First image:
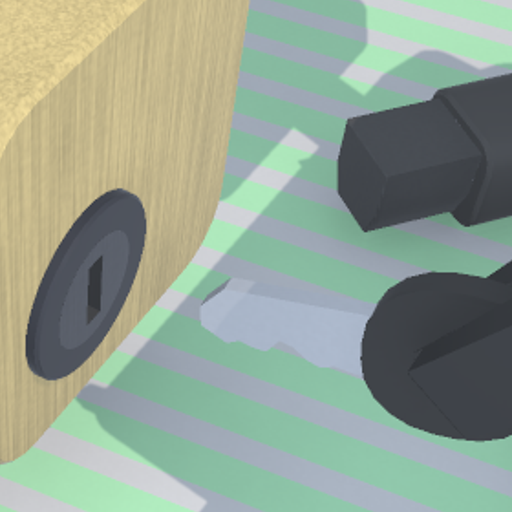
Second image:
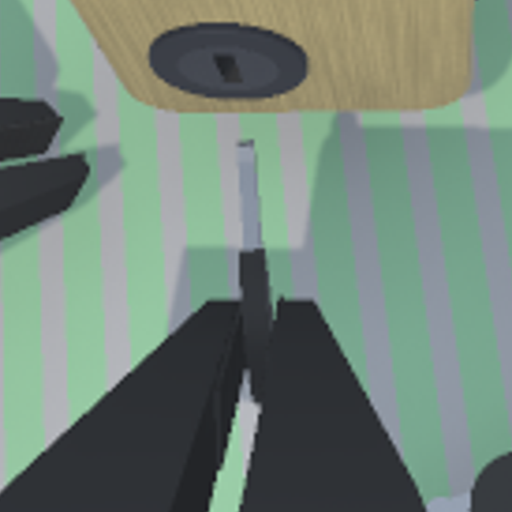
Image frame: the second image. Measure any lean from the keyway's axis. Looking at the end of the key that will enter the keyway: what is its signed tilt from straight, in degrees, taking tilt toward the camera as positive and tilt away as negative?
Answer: -13°
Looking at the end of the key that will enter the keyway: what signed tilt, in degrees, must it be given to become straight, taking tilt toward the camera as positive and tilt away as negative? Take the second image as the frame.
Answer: 13°
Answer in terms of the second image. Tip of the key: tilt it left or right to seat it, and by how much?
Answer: Right by 6°
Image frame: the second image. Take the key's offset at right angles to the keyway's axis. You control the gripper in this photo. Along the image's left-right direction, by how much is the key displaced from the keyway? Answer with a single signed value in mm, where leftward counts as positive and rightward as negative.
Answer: -3 mm
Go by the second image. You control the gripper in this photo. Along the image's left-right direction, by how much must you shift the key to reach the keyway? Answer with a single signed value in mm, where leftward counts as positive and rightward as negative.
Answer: +3 mm
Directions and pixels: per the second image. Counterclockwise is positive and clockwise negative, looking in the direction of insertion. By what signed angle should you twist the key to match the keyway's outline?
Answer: +5°
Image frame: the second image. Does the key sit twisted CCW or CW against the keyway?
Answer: It sits twisted 5° CW.
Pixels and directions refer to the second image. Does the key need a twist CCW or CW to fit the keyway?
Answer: It needs a 5° twist CCW.
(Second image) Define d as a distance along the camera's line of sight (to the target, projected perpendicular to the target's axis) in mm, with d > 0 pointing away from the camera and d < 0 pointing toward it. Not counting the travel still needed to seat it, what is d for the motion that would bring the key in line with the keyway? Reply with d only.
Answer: 2
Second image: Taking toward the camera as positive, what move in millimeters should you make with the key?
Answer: -2 mm
